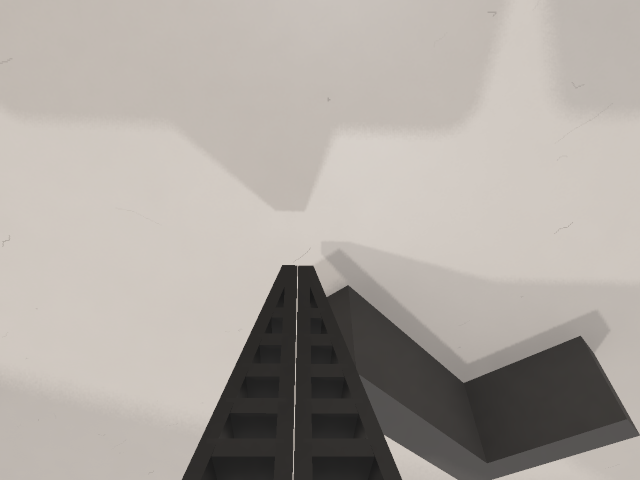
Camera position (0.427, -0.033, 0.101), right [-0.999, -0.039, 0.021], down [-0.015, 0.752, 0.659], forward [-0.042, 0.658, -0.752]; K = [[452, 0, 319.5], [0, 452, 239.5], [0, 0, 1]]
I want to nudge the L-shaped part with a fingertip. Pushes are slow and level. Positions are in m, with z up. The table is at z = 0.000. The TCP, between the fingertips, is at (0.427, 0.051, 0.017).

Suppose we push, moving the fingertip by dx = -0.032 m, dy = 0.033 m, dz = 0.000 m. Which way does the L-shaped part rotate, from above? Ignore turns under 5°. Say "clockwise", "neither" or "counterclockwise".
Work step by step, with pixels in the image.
The push goes from (297, 271) to (398, 347).
In the image, it goes mostly right.
The center of mass is at (459, 399).
The push's line passes through the center of mass.
Pushing right, through the center of mass, slides it with almost no turn.
Answer: neither

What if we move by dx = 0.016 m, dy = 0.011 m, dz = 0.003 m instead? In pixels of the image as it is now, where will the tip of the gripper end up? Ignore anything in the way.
(237, 308)

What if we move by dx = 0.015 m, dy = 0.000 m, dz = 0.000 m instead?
(239, 271)

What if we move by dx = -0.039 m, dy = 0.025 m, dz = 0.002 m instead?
(429, 338)

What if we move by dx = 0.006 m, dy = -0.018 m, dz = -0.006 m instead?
(273, 203)

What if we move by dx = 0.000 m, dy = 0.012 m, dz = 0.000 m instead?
(297, 303)
